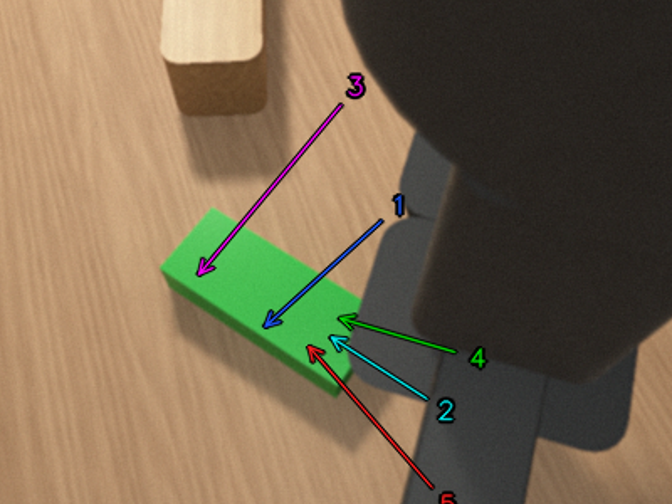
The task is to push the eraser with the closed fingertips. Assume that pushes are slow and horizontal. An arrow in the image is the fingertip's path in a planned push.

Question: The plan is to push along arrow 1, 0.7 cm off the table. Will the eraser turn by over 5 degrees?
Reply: Yes.
